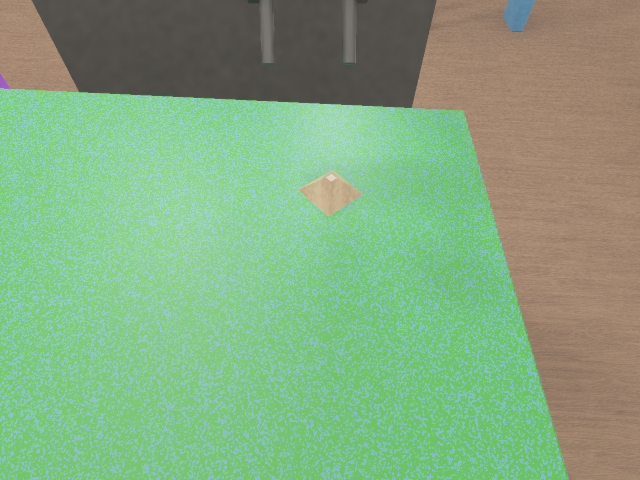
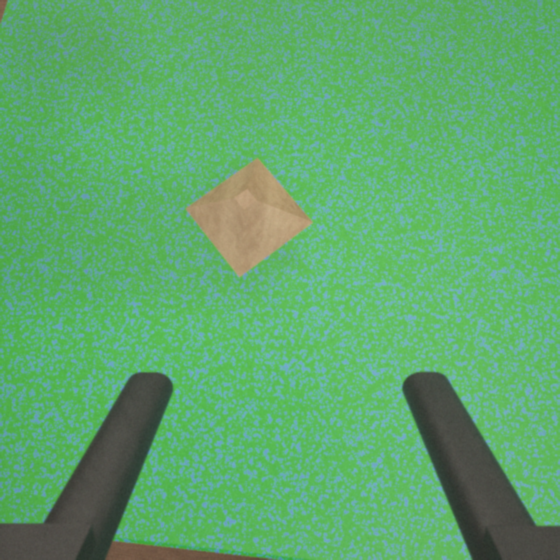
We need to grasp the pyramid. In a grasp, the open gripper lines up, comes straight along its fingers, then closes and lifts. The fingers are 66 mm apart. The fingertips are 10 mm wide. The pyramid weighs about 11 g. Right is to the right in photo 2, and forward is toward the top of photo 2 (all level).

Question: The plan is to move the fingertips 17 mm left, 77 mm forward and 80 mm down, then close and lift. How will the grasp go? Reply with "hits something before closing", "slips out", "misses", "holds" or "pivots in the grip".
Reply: slips out

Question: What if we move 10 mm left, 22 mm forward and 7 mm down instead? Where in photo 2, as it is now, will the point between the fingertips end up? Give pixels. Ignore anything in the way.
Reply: (256, 314)

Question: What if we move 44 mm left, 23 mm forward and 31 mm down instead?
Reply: (168, 323)

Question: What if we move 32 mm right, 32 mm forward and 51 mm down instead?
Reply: (365, 311)

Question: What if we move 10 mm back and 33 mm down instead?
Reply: (287, 418)
